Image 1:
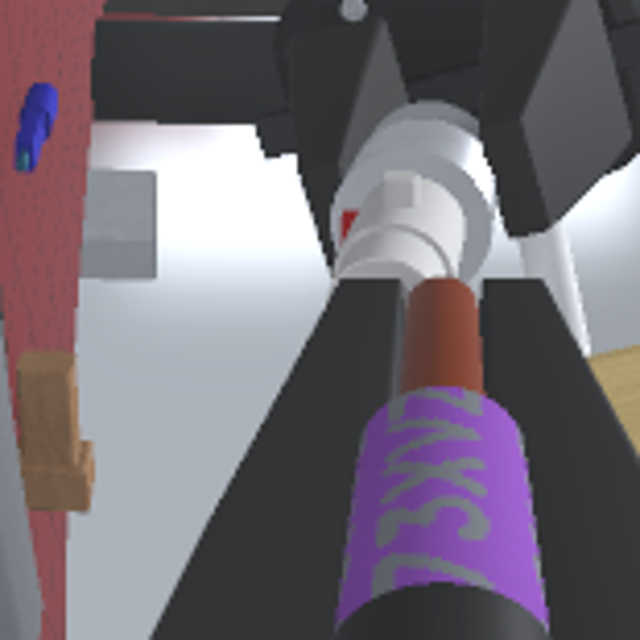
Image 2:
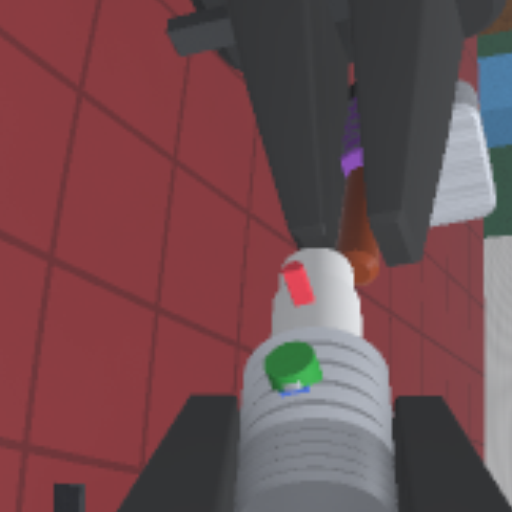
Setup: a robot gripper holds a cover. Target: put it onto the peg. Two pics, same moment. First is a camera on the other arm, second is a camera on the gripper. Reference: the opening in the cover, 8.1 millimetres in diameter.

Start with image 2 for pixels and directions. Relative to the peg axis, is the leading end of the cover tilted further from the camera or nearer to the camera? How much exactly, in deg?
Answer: 1° further
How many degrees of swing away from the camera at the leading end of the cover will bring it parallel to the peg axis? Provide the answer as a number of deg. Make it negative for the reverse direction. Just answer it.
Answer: -1
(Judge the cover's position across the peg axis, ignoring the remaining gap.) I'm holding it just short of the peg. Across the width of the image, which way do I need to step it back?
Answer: To the right.
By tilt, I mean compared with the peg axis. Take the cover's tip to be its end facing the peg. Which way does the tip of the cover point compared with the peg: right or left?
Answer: Left
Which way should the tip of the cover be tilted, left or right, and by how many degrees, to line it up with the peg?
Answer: Right, 5 degrees
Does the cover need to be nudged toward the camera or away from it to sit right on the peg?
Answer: Toward it
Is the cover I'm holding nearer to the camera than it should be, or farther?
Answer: It's farther than it should be.
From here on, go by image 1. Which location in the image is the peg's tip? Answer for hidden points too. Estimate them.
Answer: x=441, y=303
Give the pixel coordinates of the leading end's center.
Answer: x=382, y=311
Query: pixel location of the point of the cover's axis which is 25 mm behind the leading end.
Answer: x=409, y=232
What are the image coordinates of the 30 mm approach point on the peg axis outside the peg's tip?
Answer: x=441, y=216
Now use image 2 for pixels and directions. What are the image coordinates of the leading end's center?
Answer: x=316, y=276
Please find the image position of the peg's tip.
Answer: x=355, y=273
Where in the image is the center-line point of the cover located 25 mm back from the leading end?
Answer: x=316, y=373
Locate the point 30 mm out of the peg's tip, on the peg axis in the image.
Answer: x=343, y=392
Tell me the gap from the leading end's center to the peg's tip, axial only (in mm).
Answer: 0.7
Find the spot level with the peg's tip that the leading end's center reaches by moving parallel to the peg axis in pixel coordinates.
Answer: x=317, y=274
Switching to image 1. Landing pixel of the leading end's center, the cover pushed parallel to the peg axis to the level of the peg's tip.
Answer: x=382, y=313
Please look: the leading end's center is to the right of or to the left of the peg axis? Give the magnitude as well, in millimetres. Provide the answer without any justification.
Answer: 6.5 mm left
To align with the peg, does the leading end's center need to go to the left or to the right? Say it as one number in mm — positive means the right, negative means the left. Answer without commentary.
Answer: 6.5
